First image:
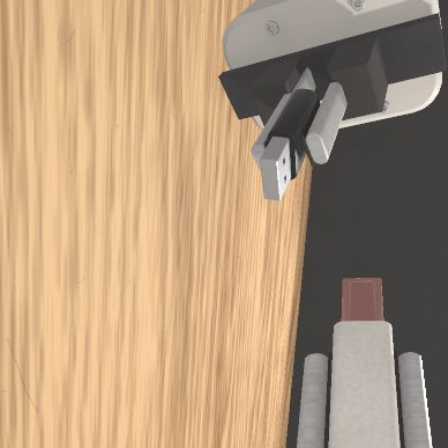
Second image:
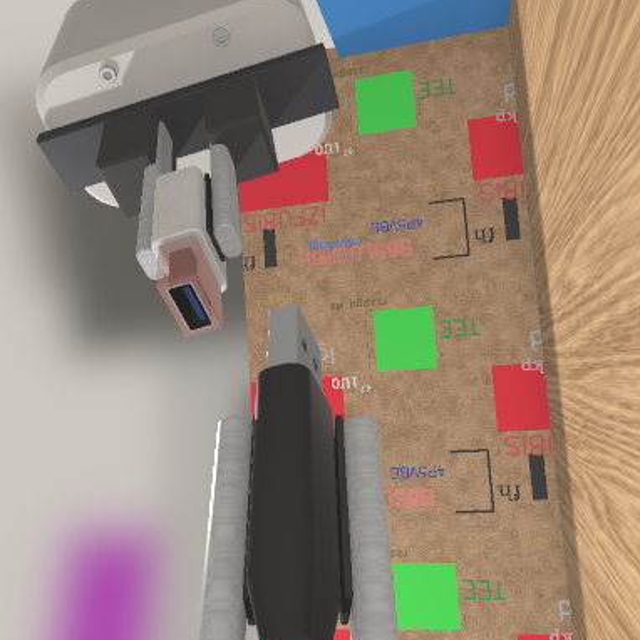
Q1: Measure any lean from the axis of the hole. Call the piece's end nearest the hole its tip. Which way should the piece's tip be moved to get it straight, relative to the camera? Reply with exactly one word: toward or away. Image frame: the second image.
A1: away
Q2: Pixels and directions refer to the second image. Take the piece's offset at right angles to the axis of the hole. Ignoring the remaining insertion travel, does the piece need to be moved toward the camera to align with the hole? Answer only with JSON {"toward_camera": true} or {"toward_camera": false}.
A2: {"toward_camera": false}
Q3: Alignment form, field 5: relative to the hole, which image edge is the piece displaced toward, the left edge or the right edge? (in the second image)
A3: Right edge
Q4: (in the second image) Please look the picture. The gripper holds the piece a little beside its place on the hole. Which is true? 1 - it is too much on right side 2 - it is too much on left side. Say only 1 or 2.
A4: 1
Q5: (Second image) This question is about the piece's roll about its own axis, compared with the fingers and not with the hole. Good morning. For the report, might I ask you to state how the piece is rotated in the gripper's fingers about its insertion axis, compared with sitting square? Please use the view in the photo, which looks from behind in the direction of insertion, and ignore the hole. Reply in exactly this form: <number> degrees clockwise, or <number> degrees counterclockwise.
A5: 19 degrees counterclockwise
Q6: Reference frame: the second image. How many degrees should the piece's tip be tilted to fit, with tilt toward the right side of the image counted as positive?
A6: -7°
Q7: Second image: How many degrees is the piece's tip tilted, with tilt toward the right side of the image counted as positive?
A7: 7°
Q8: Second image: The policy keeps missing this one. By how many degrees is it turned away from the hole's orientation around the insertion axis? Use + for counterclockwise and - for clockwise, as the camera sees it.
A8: 4°
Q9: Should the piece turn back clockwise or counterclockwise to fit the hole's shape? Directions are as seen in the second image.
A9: clockwise
